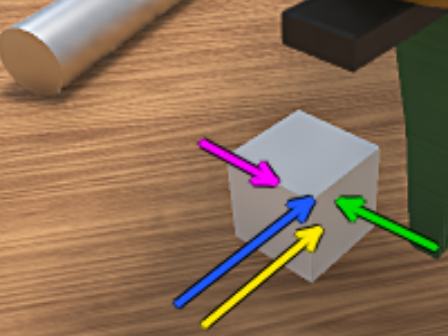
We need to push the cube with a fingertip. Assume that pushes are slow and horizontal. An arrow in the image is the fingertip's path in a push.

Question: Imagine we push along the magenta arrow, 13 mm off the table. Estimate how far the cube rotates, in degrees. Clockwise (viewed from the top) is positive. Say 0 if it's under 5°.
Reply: 0

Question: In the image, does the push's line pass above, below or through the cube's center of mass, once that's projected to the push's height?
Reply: Through it

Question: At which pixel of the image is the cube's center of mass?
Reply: (304, 193)

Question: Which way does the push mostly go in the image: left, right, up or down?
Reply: right

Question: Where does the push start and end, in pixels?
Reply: From (202, 143) to (274, 181)
